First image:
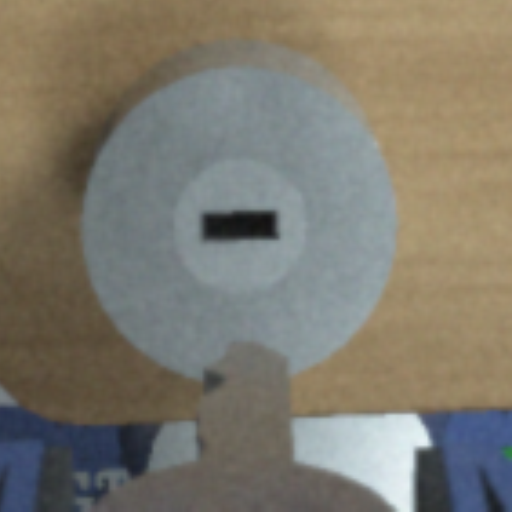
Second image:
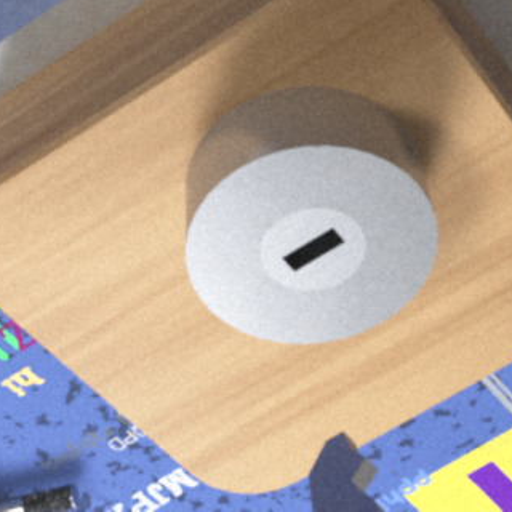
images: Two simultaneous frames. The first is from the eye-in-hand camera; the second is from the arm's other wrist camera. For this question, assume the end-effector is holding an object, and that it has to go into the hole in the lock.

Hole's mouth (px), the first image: (239, 225)
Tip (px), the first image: (243, 356)
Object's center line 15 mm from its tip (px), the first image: (243, 445)
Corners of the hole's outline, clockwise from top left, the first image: (200, 212), (278, 209), (278, 239), (201, 241)
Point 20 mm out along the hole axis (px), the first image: (245, 300)
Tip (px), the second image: (340, 442)
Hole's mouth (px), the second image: (313, 249)
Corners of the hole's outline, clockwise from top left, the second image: (281, 257), (332, 227), (345, 241), (294, 271)
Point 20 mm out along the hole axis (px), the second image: (328, 366)
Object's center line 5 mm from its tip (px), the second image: (346, 479)
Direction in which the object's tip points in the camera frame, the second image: [-0.14, -0.48, 0.87]
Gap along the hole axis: 31 mm
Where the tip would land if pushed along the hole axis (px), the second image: (315, 245)
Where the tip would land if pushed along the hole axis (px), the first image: (234, 229)
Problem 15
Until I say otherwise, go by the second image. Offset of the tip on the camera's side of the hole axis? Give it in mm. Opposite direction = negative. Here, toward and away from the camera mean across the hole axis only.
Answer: 1
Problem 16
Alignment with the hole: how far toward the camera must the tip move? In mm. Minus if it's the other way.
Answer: -1
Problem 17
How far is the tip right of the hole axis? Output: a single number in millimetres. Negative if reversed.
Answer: 0
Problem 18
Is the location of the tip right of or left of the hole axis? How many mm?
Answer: 0 mm
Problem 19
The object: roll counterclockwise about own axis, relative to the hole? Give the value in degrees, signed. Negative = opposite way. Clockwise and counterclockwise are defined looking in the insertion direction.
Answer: -1
